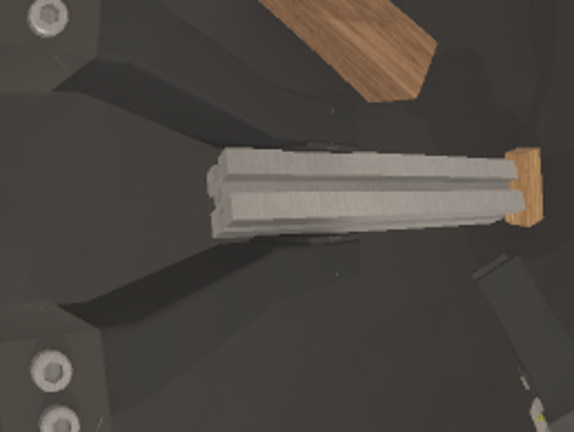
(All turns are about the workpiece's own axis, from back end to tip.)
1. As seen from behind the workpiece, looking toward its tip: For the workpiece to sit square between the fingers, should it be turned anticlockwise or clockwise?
Clockwise
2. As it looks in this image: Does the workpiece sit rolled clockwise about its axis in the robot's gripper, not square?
No
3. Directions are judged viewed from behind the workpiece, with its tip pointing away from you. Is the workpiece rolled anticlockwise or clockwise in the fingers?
Anticlockwise
